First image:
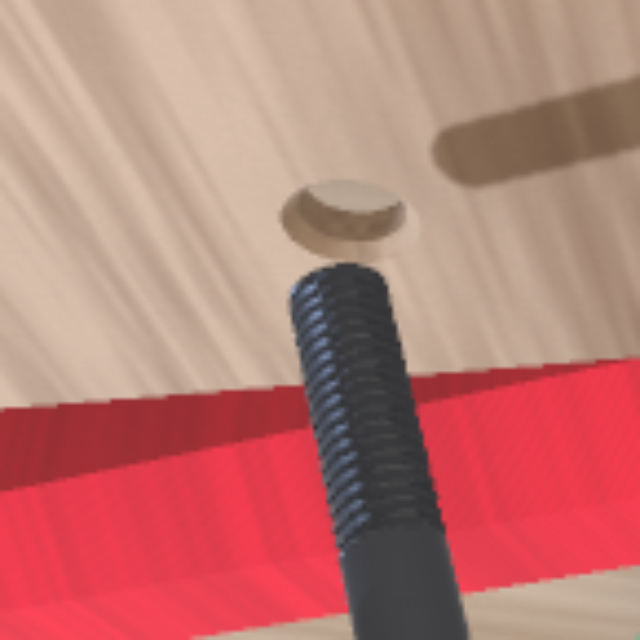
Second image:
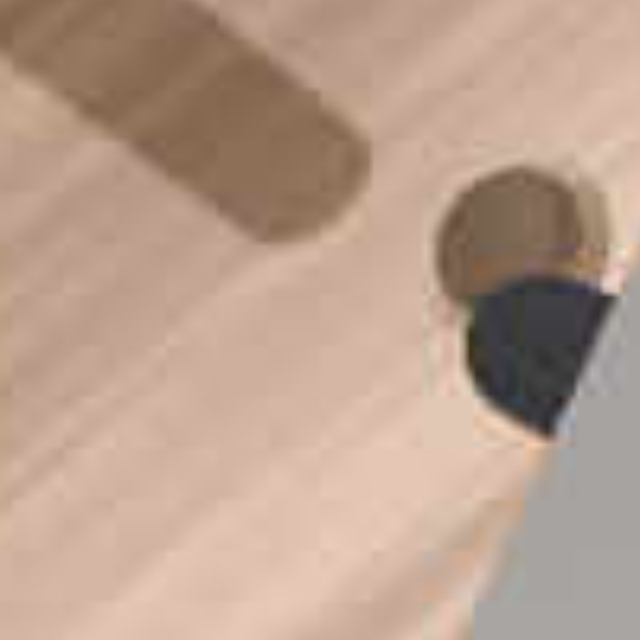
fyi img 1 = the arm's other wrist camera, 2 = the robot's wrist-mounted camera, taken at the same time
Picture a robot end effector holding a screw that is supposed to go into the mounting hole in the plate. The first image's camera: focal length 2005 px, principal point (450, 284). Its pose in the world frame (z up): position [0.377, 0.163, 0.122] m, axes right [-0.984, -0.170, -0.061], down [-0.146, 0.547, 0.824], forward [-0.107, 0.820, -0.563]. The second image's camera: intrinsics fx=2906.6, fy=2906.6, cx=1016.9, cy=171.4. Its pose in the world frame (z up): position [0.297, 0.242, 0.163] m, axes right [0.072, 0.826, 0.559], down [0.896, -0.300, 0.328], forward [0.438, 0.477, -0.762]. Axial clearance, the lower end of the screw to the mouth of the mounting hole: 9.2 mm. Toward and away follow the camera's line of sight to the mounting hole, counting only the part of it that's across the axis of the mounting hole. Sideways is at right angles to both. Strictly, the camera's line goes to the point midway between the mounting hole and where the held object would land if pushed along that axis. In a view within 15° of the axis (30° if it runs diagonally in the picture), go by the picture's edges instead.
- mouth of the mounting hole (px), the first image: (350, 222)
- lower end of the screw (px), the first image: (337, 291)
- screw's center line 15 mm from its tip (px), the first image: (372, 455)
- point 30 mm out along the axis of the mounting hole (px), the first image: (313, 555)
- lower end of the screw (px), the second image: (535, 345)
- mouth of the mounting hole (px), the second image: (518, 250)
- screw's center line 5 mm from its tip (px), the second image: (566, 361)
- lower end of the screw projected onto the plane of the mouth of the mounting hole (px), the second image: (462, 282)
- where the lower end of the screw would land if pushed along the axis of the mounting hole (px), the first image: (347, 196)
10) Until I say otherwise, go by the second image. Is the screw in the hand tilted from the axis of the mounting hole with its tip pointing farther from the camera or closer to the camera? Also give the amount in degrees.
15 degrees farther
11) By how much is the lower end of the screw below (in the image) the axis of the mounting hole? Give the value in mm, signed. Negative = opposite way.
3.3
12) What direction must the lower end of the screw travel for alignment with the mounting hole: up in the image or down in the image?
up
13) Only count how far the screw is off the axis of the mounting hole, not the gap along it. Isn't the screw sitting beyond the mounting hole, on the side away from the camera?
No
